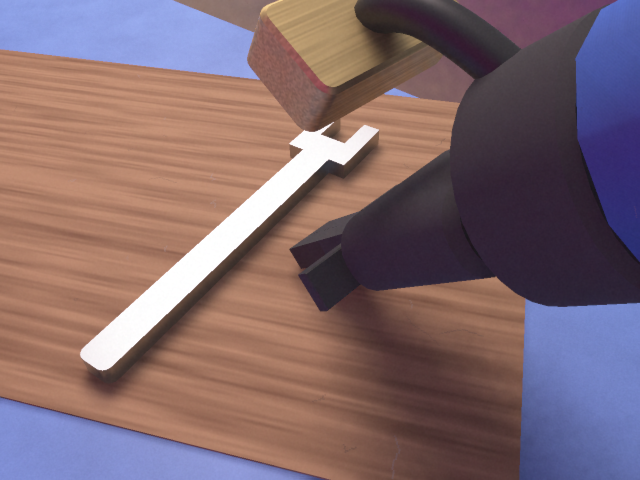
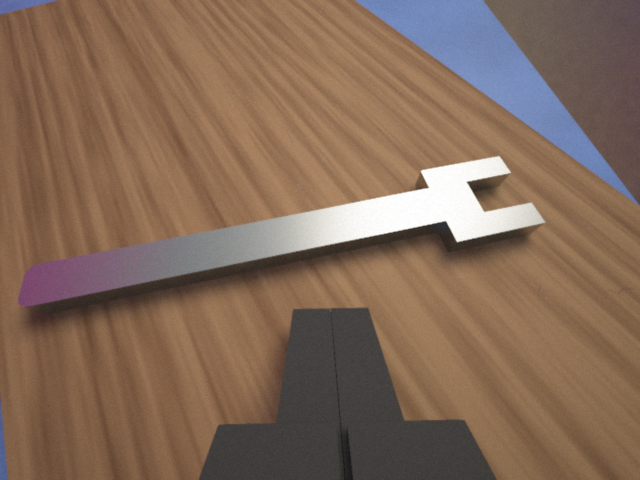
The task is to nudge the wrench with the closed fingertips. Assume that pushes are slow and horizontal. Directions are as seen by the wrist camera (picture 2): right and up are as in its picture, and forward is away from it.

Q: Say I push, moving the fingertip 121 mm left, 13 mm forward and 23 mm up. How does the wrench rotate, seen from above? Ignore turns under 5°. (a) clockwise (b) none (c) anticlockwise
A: a

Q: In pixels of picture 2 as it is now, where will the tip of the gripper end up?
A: [41, 256]

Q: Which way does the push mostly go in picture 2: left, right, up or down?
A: left

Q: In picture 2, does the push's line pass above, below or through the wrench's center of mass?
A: Below it
